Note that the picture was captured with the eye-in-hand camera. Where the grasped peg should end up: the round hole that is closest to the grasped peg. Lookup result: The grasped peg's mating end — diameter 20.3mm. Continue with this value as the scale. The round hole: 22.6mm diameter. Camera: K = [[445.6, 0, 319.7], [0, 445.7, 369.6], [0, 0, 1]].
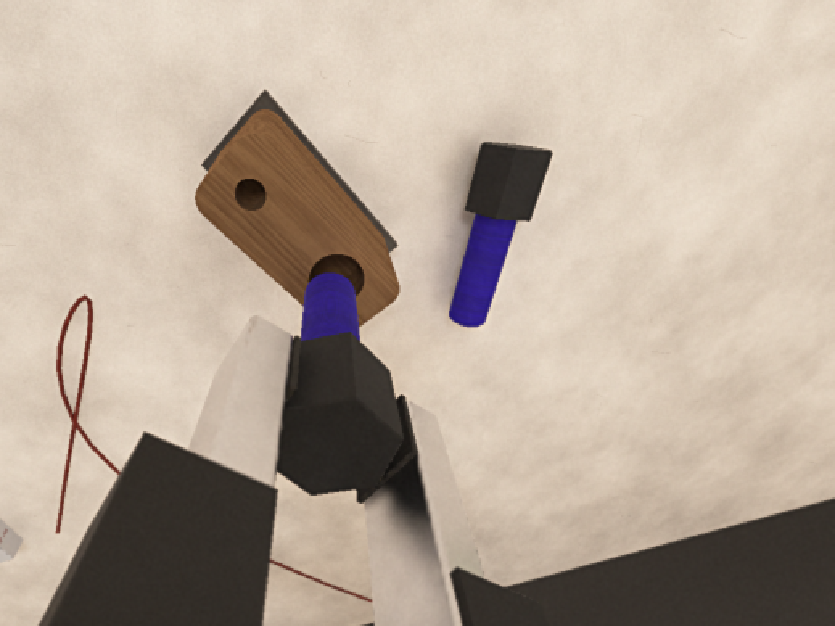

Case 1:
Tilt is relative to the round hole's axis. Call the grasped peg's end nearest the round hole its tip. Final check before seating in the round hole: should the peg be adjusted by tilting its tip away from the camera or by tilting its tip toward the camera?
It should be adjusted by tilting its tip 4° toward the camera.

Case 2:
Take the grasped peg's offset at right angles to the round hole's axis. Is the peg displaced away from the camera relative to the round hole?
Yes

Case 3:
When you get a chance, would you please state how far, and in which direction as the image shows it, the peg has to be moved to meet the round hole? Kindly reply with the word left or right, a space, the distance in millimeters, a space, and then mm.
right 3.1 mm
